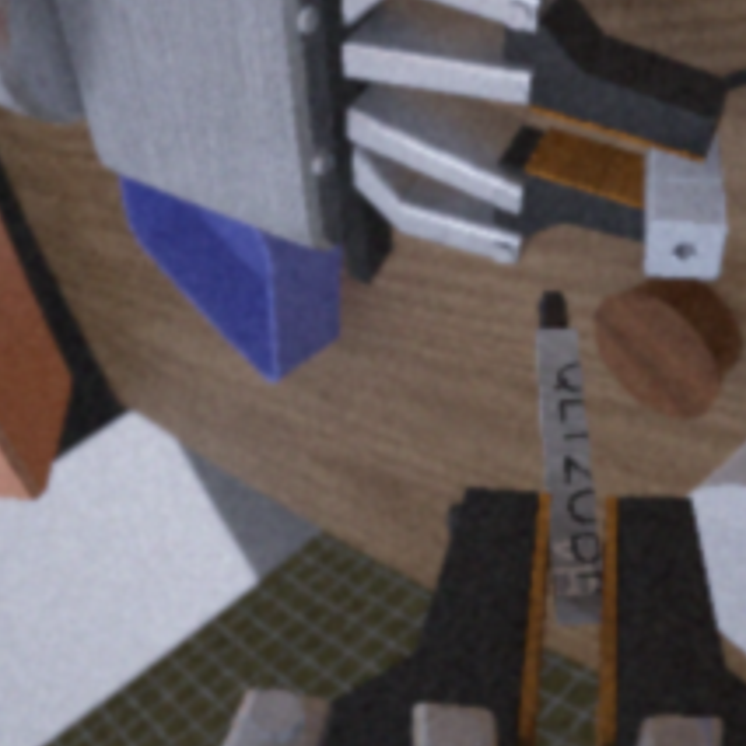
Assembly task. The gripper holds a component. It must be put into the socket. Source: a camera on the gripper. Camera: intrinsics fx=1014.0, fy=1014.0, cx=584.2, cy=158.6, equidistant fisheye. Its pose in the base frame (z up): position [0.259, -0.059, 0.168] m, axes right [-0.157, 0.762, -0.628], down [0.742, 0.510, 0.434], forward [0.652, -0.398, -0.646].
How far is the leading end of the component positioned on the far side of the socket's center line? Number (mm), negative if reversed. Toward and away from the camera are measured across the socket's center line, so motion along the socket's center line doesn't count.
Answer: -15.0

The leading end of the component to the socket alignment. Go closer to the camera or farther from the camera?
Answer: Farther

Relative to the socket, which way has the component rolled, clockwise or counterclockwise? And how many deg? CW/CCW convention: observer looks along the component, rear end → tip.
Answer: Hard to tell from this view: somewhere between 7° clockwise and 40° counterclockwise. I'd look again from closer, or from another side.

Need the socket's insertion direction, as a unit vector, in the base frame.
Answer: [0.00, -0.59, -0.80]

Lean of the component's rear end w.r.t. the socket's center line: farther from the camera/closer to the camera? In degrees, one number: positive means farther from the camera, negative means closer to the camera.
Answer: 0

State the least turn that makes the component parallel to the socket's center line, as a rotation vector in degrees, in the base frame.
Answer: [8, 1, -1]

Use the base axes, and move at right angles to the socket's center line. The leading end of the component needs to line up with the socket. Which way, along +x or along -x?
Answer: +x

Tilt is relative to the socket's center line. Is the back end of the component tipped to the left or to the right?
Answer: right

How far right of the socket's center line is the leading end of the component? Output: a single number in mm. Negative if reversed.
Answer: -19.1

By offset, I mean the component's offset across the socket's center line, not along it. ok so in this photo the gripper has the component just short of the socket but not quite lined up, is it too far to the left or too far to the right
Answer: too far to the left
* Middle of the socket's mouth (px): (685, 252)
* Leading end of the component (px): (552, 299)
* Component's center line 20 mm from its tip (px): (562, 422)
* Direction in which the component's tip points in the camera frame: [-0.08, -0.65, 0.75]
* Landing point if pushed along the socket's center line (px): (564, 179)
